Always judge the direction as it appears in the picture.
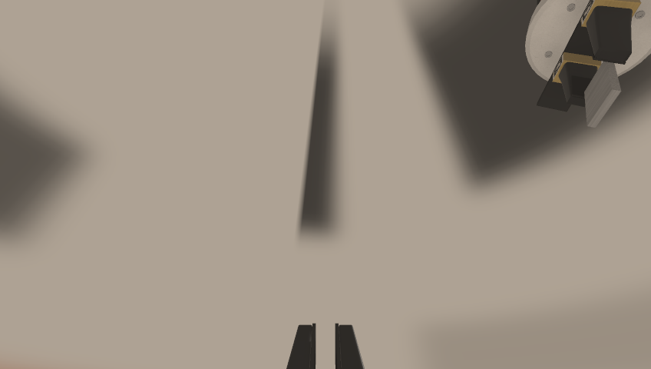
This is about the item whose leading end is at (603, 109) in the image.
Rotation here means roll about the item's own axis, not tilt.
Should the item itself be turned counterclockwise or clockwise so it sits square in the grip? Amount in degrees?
Clockwise, 0.1°
